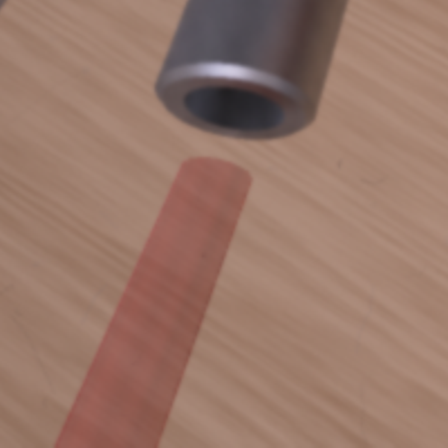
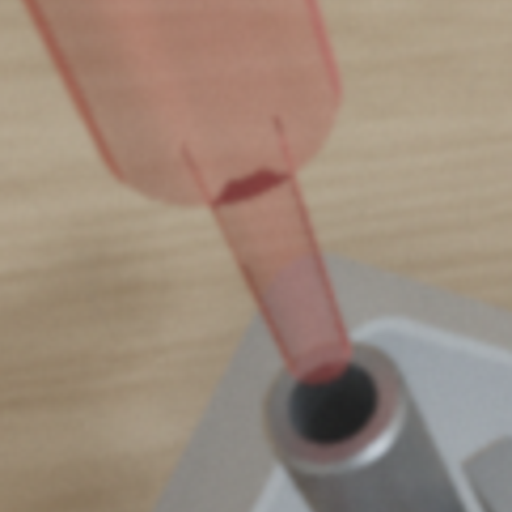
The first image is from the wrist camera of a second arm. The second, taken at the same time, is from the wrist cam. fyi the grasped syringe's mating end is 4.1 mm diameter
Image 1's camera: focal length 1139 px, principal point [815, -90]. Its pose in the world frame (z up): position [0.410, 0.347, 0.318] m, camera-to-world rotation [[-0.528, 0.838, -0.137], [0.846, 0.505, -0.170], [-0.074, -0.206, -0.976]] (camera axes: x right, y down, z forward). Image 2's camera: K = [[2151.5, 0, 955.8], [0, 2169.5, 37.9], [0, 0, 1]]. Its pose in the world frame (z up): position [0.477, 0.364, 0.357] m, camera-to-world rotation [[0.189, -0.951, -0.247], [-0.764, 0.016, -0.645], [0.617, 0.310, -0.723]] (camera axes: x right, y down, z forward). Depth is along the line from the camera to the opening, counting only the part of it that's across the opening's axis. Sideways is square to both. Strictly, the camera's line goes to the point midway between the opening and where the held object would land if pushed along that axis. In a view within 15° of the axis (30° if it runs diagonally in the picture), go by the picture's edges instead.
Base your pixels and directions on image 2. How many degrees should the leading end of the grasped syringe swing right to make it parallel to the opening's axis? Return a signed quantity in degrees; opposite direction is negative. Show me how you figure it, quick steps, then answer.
Leading end at [318, 353]
20 mm back along its center line: [237, 151]
If it were straight, that would be at [209, 151]
The difference has a component of 24.8 px right
At about 24.5 px/mm, that's 24.8 / 24.5 = 1.0 mm
Its rear end leans asin(1.0 / 20) = 3° that way, so its leading end points left
Final answer: 3

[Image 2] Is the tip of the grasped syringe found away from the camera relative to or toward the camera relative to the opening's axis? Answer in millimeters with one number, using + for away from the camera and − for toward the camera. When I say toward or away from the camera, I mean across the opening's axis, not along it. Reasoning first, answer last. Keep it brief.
Image 2: leading end at [318, 353], opening at [333, 402]
Image 1: leading end at [217, 172], opening at [234, 109]
Let g be the gap along the axis, d the offset away from image 2's camera, and s the offset to the right in image 2
s ≈ 0.5 mm
In image 2 it looks 2.5 mm out along the axis: 0.47 g + 0.88 d = 2.5
In image 1 it looks 3.1 mm out along the axis: 0.9 g + 0.39 d + 0.18 s = 3.1
Solving: g = 2.7 mm, d = 1.4 mm
Final answer: 1.4

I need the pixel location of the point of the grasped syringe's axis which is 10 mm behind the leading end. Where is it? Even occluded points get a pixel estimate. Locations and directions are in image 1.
[132, 383]

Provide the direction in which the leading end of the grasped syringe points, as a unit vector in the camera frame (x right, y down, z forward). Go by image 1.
[0.03, -0.76, 0.64]

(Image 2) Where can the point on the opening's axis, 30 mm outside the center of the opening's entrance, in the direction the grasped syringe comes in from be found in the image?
[160, 89]

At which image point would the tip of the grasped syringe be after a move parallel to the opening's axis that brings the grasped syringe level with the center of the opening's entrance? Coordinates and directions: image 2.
[330, 376]

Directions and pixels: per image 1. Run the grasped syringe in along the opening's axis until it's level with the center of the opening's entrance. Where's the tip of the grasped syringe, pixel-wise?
[233, 122]
